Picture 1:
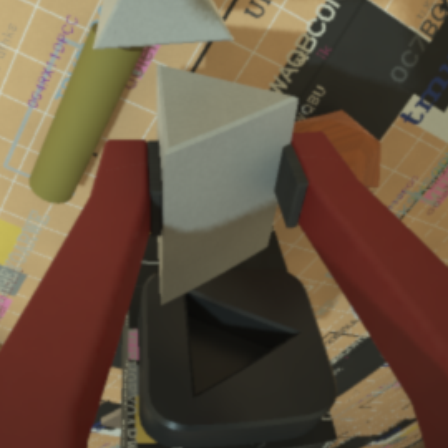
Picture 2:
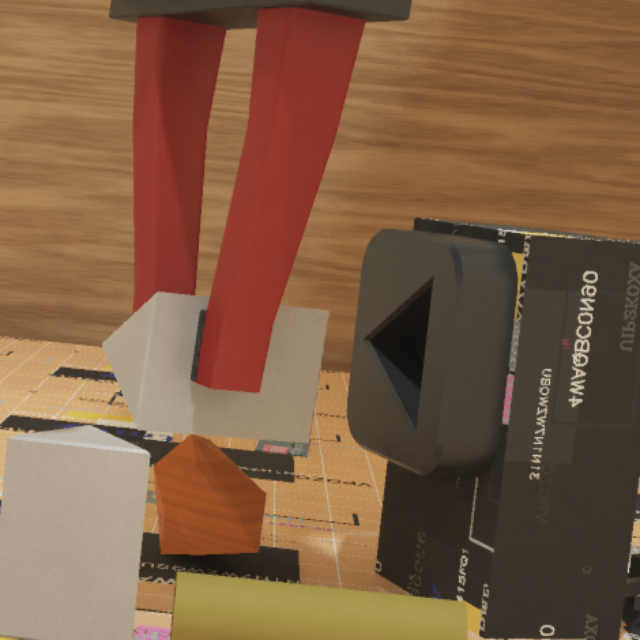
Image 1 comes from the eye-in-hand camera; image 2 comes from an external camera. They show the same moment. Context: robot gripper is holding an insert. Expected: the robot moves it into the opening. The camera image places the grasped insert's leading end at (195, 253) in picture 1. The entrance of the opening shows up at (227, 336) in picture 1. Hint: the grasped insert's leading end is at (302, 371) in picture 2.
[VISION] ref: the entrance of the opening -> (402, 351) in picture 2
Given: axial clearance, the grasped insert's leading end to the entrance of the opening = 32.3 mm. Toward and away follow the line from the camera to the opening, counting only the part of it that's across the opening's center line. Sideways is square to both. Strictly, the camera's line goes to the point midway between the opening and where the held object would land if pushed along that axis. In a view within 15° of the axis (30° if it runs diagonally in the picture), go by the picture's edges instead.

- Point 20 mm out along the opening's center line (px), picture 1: (243, 296)
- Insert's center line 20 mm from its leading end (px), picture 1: (200, 194)
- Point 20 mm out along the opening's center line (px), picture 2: (328, 347)
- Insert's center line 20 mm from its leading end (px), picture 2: (225, 363)
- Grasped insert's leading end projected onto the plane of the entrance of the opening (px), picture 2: (427, 378)
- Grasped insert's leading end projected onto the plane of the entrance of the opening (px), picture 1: (176, 325)

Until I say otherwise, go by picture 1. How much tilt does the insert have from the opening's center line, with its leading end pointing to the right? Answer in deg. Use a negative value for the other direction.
4.5

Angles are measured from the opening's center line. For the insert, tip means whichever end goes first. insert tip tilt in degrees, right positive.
4.5

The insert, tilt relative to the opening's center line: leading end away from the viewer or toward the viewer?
Away

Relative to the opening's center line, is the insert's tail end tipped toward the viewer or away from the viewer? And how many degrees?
4.6° toward
